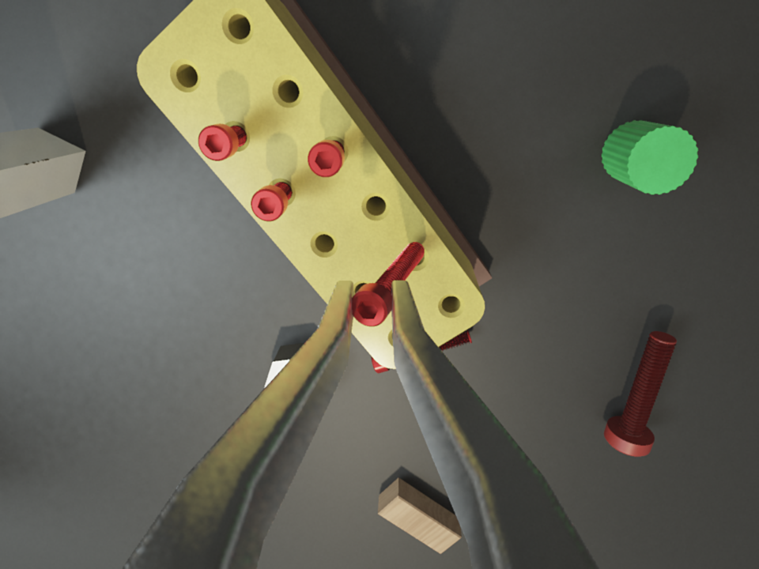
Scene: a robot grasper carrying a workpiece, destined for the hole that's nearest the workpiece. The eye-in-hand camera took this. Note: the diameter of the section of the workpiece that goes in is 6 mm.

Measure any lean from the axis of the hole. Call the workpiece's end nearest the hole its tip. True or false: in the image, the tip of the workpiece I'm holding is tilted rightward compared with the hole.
True
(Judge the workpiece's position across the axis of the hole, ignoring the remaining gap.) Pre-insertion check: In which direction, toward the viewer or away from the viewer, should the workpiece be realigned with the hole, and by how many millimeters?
Away from the viewer, 4 mm
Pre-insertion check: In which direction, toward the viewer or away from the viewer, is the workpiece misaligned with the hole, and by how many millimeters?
Toward the viewer, 4 mm
